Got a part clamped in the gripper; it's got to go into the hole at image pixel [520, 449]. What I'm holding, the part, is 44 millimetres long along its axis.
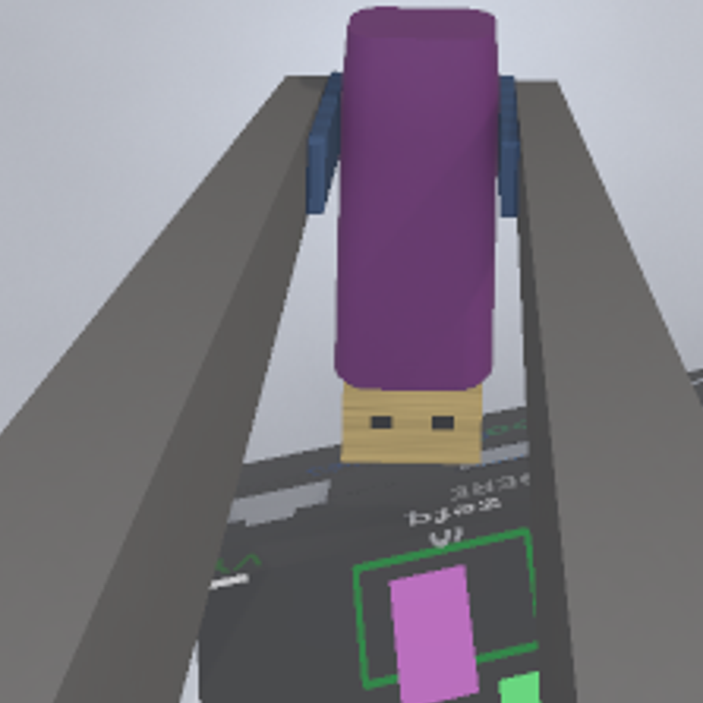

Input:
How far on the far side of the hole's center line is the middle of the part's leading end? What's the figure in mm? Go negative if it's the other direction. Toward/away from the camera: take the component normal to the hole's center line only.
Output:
-16.3
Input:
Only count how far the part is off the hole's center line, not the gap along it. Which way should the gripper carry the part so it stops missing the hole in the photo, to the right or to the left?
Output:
It should carry it to the right.
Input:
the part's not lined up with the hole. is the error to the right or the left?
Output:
to the left
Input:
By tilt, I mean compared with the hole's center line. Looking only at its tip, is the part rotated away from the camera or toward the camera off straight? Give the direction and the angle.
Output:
Away from the camera, 21.9°
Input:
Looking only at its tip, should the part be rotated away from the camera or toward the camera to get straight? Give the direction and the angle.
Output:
Toward the camera, 21.9°
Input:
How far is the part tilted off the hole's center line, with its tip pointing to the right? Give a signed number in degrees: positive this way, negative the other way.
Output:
-8.4
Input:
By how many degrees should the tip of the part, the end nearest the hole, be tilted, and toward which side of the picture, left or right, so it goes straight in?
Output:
8.4° to the right
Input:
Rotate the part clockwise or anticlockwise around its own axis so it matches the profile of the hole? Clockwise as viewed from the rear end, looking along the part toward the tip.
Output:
Anticlockwise
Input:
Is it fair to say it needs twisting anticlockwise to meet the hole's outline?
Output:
Yes
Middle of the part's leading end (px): (412, 448)
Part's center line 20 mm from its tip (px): (417, 253)
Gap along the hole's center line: 6.6 mm
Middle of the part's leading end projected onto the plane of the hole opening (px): (420, 527)
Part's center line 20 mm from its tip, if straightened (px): (389, 230)
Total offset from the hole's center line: 20.0 mm
